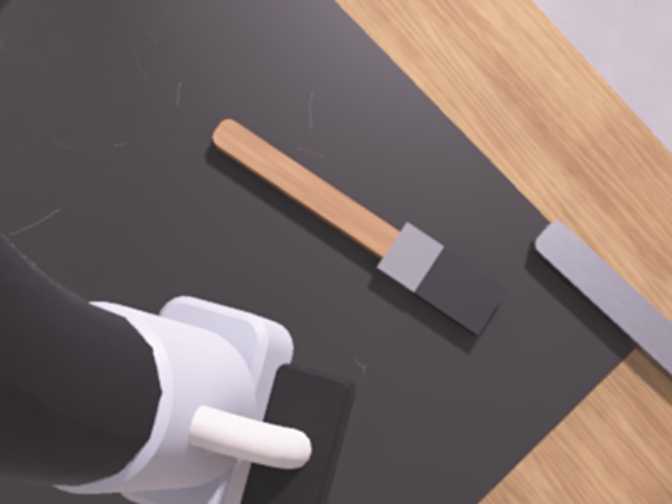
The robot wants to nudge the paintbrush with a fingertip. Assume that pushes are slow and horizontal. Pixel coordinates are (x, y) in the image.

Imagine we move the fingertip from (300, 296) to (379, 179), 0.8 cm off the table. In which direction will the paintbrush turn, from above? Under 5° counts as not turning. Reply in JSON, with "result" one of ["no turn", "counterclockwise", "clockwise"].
{"result": "clockwise"}

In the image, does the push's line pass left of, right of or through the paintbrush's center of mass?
Left of it

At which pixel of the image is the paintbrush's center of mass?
(371, 233)

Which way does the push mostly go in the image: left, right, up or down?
up
